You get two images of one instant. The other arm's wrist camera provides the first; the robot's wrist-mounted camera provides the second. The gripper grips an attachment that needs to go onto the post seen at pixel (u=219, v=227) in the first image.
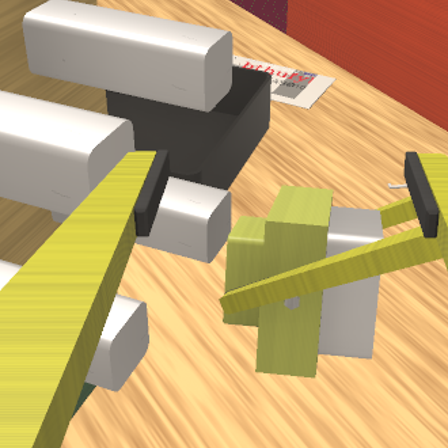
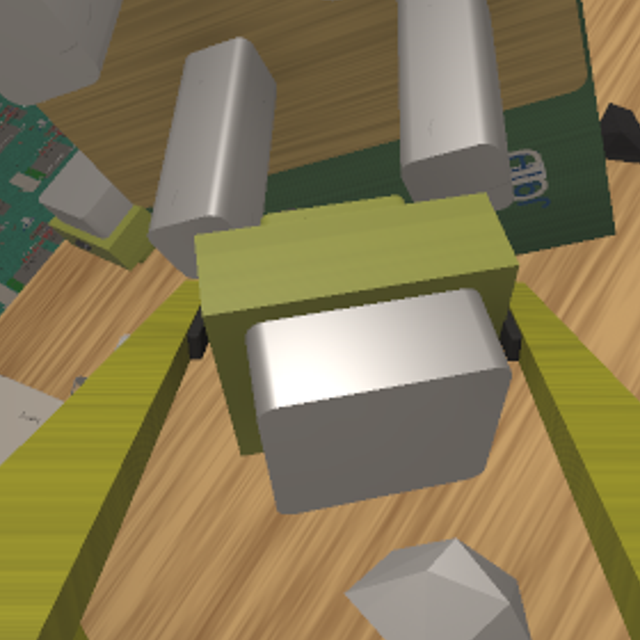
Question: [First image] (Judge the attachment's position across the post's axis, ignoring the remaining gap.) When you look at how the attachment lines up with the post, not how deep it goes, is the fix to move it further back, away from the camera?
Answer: Yes

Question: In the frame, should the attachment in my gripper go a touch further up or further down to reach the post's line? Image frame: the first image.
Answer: up

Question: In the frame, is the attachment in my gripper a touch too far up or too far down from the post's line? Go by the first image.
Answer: down

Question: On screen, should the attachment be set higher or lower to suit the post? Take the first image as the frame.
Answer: higher

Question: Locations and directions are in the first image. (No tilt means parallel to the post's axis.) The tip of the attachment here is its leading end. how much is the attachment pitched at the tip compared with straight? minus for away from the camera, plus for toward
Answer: +10°

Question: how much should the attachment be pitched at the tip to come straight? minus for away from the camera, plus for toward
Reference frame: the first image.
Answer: -10°

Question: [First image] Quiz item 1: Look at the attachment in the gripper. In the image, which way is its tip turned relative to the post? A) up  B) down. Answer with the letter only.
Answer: B

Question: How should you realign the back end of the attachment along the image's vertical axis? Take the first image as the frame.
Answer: Tilt it down

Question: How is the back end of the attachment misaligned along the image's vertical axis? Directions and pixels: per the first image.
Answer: Tilted up
